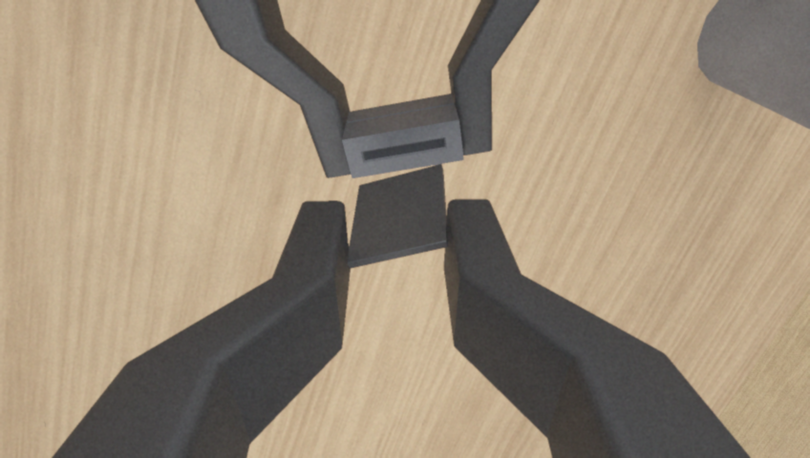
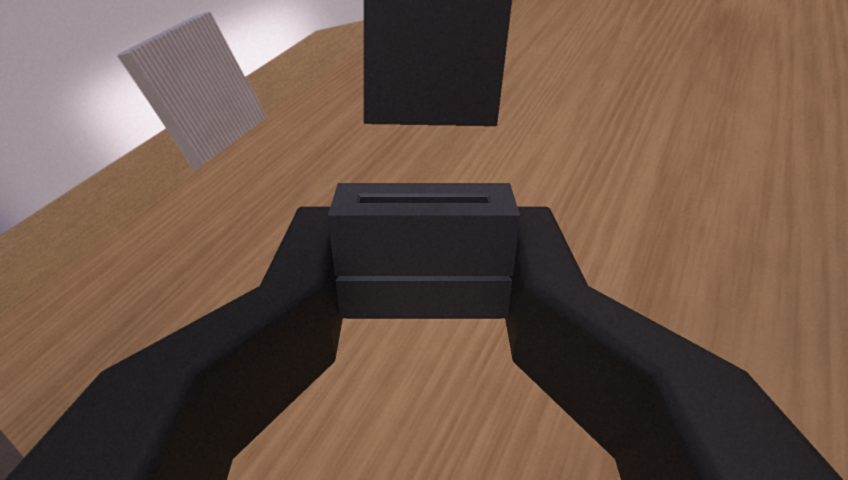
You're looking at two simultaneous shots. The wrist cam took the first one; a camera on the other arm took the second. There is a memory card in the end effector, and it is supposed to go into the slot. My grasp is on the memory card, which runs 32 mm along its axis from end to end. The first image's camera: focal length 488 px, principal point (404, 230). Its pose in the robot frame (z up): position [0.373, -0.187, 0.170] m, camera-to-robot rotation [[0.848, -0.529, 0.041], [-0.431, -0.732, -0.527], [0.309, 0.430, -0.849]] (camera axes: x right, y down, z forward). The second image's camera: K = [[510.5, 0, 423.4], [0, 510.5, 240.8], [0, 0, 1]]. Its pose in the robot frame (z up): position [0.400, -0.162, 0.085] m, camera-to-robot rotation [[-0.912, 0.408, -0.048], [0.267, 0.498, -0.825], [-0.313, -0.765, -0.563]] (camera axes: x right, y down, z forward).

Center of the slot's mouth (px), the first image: (403, 150)
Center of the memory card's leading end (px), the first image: (400, 177)
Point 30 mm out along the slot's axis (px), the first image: (404, 199)
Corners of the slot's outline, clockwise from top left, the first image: (362, 152), (443, 139), (445, 147), (364, 161)
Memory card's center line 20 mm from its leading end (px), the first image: (398, 222)
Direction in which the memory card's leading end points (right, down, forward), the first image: [0.02, -0.64, 0.77]
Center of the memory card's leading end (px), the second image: (430, 124)
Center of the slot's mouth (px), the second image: (423, 198)
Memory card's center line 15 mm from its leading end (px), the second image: (436, 34)
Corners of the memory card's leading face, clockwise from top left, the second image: (363, 121), (494, 123), (497, 126), (363, 124)
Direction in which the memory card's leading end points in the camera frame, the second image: [-0.05, 0.89, 0.45]
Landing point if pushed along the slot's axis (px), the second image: (430, 194)
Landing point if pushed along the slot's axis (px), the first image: (400, 155)

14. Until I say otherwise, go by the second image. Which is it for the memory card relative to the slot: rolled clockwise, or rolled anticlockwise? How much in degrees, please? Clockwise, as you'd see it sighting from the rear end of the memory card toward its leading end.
Anticlockwise, 8 degrees

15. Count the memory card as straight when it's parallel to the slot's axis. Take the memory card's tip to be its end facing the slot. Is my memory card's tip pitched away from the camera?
No.

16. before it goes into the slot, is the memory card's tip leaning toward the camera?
yes

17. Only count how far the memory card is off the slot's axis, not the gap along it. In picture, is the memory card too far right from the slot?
Yes

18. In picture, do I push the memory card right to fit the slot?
No

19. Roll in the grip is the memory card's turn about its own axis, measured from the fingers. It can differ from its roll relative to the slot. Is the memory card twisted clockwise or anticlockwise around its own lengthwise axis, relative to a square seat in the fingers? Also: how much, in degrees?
Anticlockwise, 18 degrees

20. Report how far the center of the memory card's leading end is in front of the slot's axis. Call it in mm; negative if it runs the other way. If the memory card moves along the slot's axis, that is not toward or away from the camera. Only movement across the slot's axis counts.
-1.6

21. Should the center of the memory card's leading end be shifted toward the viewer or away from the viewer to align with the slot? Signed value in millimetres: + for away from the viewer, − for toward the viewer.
-1.6

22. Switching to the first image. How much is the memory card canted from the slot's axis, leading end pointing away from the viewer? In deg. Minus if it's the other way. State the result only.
-7

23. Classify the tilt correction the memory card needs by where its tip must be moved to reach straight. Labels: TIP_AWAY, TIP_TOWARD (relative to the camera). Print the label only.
TIP_AWAY

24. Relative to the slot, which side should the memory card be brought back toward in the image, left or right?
Right

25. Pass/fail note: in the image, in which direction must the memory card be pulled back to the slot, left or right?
Right
